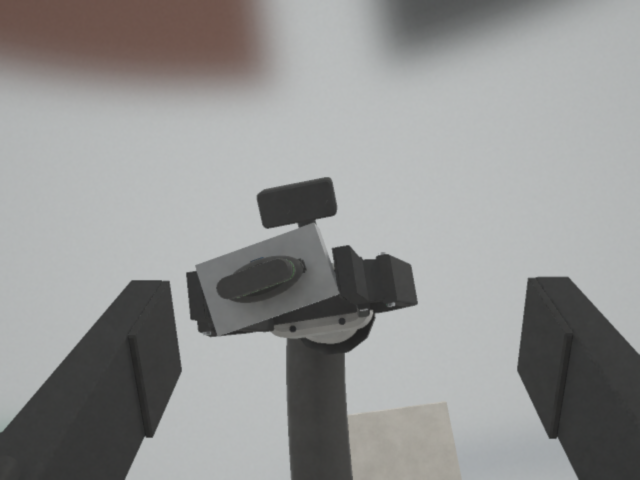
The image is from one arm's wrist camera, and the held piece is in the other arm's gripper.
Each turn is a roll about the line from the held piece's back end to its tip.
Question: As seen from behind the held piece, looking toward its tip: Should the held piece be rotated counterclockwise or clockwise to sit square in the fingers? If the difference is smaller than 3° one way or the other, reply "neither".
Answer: counterclockwise
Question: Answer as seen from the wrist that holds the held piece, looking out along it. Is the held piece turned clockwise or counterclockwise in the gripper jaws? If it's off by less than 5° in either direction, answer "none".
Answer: clockwise
